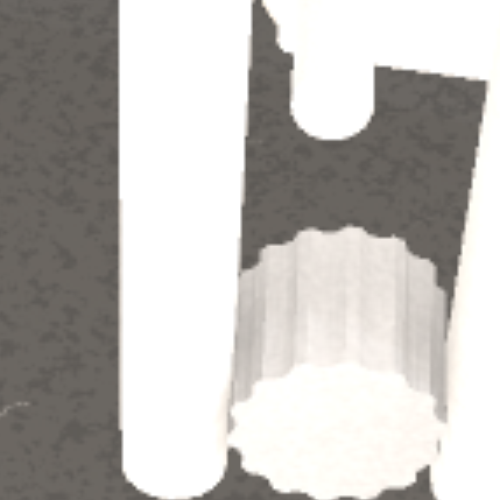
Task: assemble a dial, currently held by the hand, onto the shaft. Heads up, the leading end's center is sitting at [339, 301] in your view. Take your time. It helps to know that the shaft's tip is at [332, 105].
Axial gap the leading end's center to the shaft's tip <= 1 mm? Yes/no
No
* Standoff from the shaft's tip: 28.4 mm
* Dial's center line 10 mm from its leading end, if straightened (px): [337, 385]
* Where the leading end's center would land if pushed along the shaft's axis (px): [344, 97]

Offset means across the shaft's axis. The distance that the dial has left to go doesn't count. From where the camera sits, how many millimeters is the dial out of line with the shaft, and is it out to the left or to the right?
1.1 mm, to the right

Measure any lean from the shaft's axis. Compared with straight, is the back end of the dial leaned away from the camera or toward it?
Away from the camera

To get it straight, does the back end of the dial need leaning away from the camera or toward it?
Toward the camera

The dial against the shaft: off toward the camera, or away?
toward the camera

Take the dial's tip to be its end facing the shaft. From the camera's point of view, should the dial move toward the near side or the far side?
Toward the far side.
